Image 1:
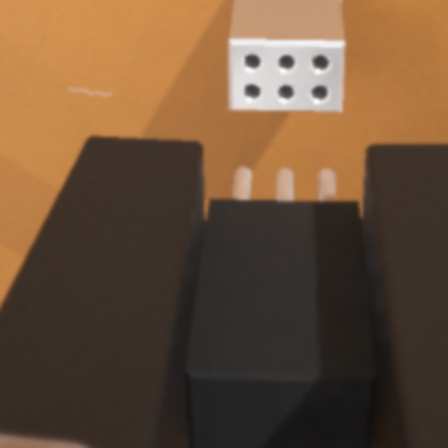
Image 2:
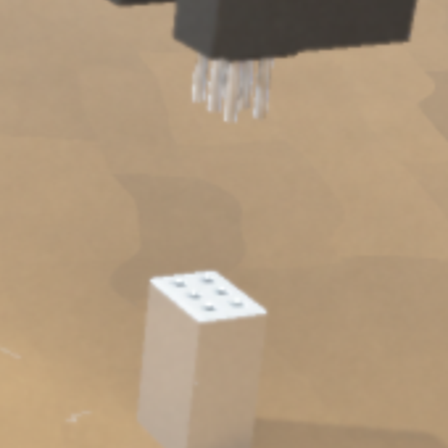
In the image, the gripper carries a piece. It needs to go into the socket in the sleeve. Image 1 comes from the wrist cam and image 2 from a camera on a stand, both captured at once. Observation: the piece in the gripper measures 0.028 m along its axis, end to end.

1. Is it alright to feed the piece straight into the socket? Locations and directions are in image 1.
Yes. It's lined up and straight, so guide it straight in.
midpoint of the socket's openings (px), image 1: (286, 78)
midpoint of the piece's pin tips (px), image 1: (284, 192)
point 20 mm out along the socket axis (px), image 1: (284, 180)
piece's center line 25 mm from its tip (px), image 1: (280, 392)
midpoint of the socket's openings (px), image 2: (207, 293)
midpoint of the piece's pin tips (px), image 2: (228, 108)
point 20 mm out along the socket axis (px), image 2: (226, 123)
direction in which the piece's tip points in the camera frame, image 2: [0.00, 0.90, 0.43]
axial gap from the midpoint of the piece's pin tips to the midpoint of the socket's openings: 21.7 mm
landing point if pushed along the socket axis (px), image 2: (208, 293)
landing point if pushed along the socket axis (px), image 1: (286, 79)
